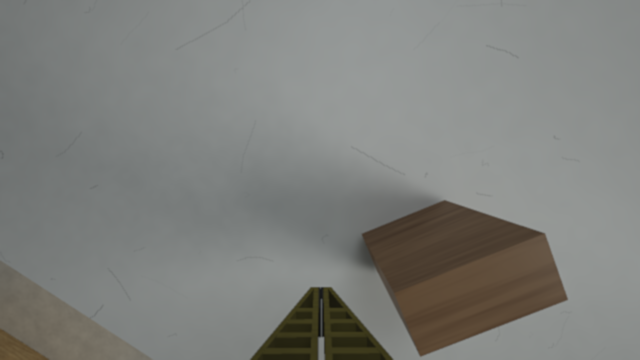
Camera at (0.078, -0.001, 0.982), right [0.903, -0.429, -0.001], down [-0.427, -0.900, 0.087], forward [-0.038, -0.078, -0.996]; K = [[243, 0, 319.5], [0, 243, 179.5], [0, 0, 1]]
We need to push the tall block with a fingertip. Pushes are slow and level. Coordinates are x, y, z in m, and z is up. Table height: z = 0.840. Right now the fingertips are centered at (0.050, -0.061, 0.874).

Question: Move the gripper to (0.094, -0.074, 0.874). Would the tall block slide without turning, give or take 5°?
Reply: No.
